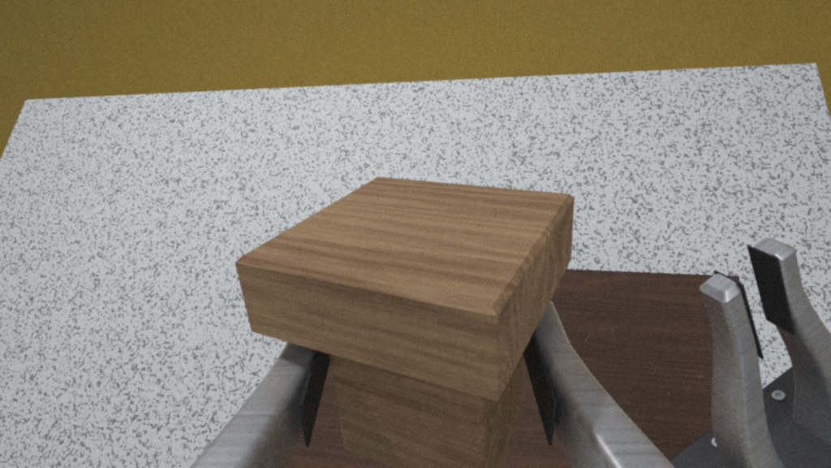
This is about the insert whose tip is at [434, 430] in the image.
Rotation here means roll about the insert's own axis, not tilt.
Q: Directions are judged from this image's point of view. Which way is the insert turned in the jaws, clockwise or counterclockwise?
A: clockwise
